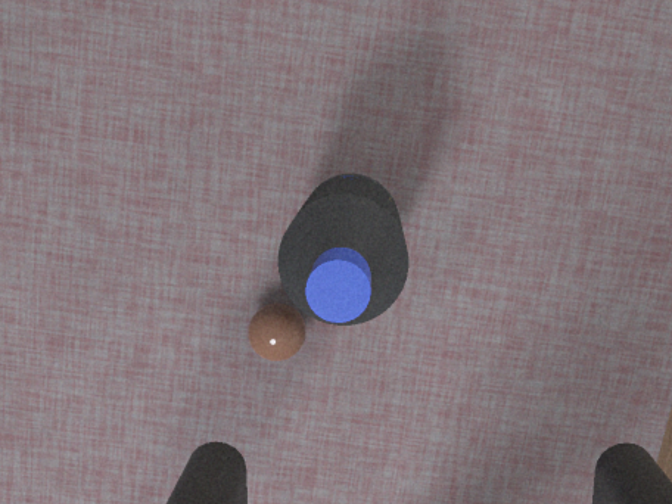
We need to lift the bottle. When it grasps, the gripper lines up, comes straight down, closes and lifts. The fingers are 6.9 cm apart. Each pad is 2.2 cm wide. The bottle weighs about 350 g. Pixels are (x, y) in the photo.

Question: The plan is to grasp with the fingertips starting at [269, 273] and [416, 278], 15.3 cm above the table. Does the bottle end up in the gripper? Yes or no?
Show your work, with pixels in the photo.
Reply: Way in: clear.
The fingers overlap it by 2.6 cm from their tips.
Width at the pads: 2.7 cm
Once gripped, the pads press on it head-on.
Weight: about 350 g
Center of mass: [347, 242], 0.1 cm horizontally from the middle of where it's gripped
The pads can hold that.
Answer: Yes
